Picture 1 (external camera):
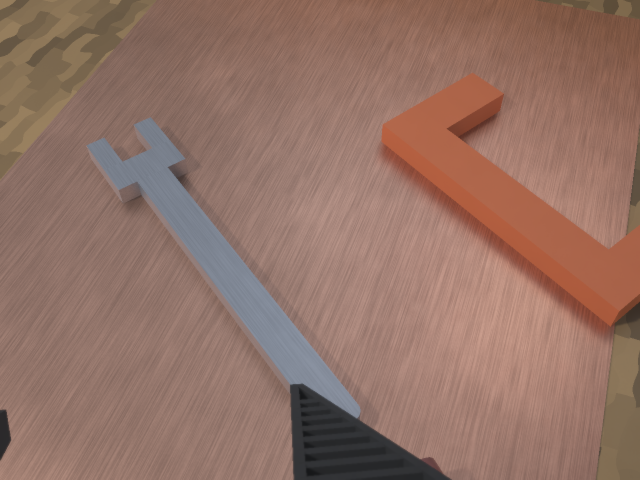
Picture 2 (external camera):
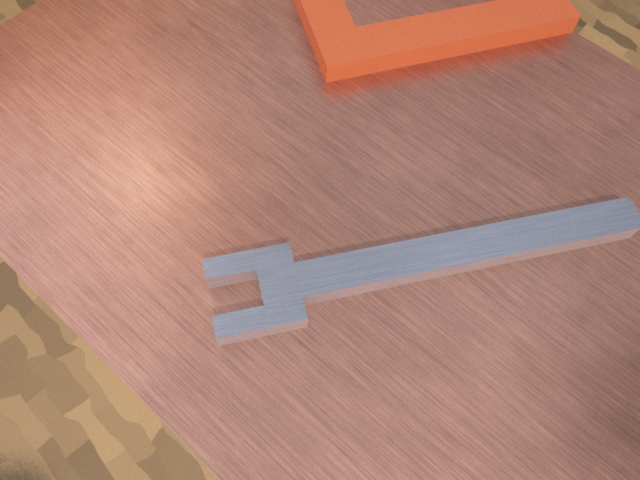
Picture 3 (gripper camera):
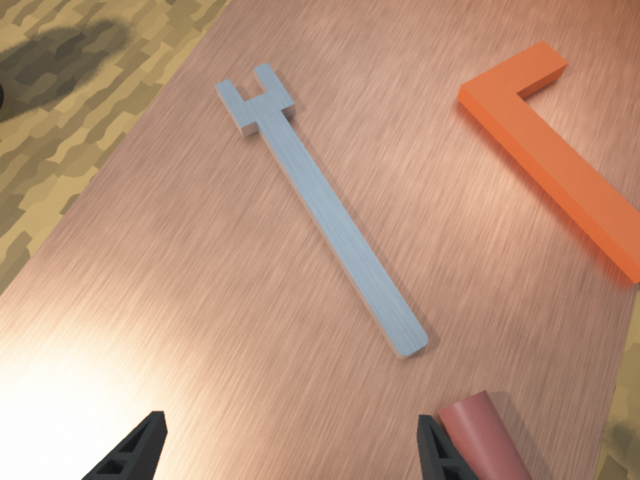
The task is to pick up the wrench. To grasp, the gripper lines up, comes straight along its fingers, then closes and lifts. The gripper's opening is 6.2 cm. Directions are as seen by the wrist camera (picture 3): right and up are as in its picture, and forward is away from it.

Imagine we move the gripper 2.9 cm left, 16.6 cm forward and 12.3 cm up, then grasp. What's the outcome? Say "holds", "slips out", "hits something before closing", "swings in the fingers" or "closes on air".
slips out
